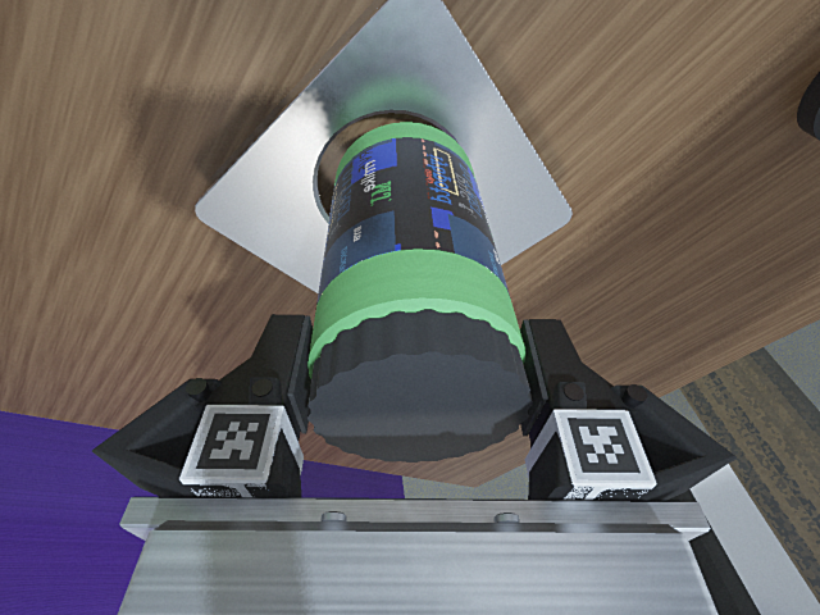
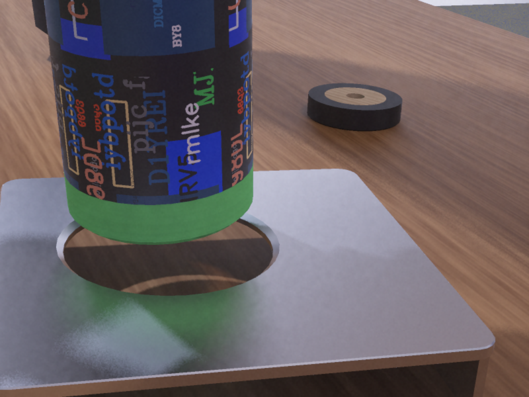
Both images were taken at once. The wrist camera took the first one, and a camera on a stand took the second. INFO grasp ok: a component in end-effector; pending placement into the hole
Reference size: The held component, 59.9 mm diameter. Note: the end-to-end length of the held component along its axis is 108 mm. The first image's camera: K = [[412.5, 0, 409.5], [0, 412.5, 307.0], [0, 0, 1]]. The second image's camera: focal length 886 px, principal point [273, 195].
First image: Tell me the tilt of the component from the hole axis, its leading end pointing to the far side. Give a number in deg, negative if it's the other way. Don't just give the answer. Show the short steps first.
If it were straight, the component would be seen about 33° from end-on
It's seen about 31° from end-on
Its tail end leans 33 - 31 = 2° to the near side, so its leading end points to the far side
=> +2
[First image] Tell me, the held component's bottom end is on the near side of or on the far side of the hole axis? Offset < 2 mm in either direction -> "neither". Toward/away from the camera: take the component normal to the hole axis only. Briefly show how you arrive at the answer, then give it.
The first image: leading end at [405, 189], hole at [391, 189]
The second image: leading end at [161, 201], hole at [169, 241]
Let g be the gap along the axis, d the offset away from the first image's camera, and s the offset to the right in the first image
s ≈ 5.7 mm
In the first image it looks 1.3 mm out along the axis: 0.54 g + 0.84 d - 0.02 s = 1.3
In the second image it looks 12.9 mm out along the axis: 0.9 g - 0.17 d + 0.4 s = 12.9
Solving: g = 10.8 mm, d = -5.3 mm
=> near side
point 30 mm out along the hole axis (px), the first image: [399, 228]
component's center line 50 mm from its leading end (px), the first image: [410, 266]
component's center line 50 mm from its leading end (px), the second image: [152, 54]
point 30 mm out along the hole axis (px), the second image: [170, 154]
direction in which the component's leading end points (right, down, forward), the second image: [0.00, 0.89, 0.45]
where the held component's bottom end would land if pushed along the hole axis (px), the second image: [161, 231]
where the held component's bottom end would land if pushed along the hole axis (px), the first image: [401, 176]
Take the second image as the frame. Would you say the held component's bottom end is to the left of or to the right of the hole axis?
left
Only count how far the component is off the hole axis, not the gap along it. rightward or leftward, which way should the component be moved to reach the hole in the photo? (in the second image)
rightward
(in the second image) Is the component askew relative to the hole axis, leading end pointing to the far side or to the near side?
far side
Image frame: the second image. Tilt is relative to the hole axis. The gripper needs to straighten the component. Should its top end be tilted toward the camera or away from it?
away
